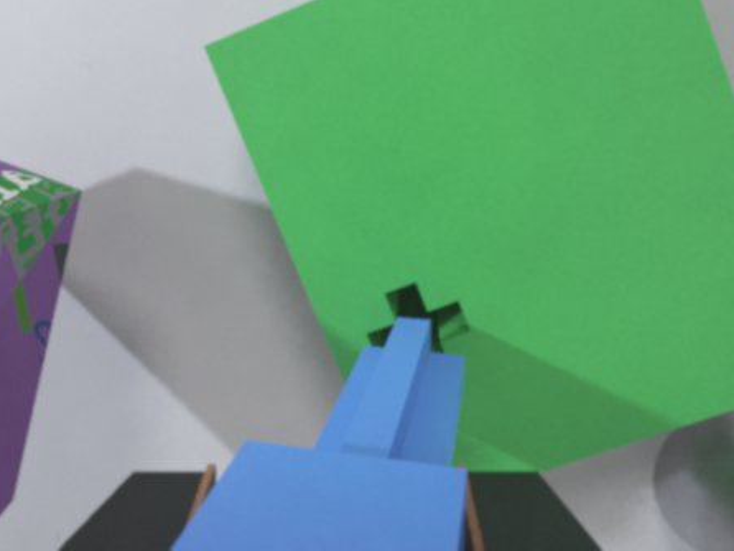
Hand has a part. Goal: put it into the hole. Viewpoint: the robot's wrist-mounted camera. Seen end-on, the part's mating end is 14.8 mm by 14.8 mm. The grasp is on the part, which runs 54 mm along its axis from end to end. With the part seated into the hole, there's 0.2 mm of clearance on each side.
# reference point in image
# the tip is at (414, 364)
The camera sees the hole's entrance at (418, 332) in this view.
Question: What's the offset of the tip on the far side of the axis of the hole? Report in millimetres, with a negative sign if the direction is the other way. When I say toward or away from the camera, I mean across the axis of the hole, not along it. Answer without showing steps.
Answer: +4
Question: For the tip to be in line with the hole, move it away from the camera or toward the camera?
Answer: Toward
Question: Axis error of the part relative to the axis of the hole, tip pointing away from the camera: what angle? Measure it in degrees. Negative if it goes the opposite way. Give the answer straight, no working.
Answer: -3.0
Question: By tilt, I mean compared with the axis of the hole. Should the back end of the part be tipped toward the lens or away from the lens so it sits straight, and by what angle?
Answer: Toward the lens, 3.0°
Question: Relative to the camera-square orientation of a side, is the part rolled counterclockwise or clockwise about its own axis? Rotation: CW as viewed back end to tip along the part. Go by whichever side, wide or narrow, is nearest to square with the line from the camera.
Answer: Counterclockwise
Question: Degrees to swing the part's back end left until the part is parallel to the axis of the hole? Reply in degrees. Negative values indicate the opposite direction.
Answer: -8.4
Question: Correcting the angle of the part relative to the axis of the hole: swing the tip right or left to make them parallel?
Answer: Left
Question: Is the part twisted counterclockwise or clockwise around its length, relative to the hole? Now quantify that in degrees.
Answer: Clockwise, 22.1 deg
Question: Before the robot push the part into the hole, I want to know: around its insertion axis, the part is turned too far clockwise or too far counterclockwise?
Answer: Too far clockwise
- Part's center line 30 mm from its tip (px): (371, 496)
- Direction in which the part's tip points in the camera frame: [0.22, -0.16, 0.96]
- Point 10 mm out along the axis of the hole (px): (418, 359)
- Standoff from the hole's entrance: 3 mm
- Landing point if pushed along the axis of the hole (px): (414, 355)
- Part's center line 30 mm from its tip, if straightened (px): (413, 486)
